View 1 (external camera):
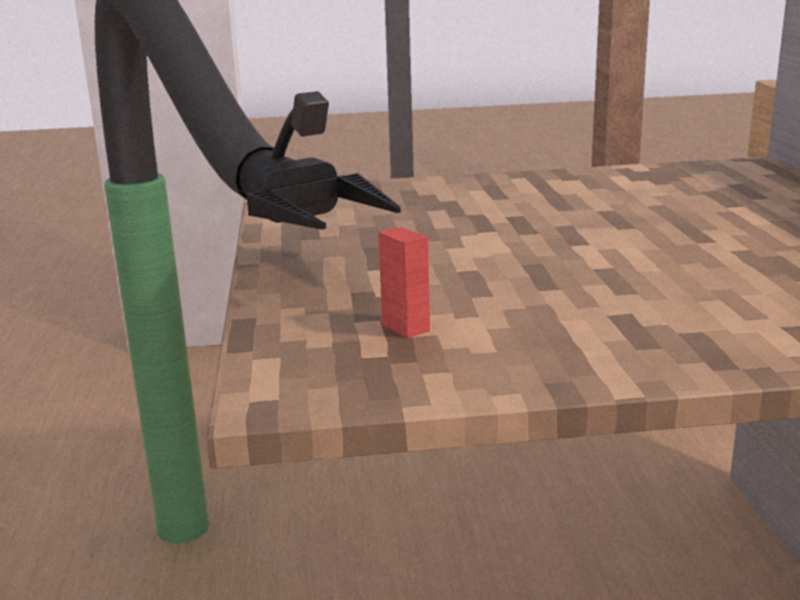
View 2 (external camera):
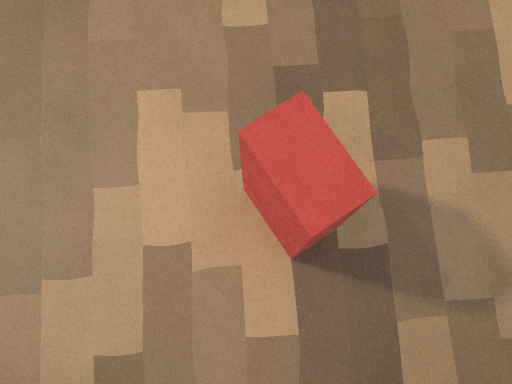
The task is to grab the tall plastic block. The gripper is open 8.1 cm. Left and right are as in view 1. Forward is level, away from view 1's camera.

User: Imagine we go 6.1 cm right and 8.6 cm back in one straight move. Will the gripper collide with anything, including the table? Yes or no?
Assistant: No
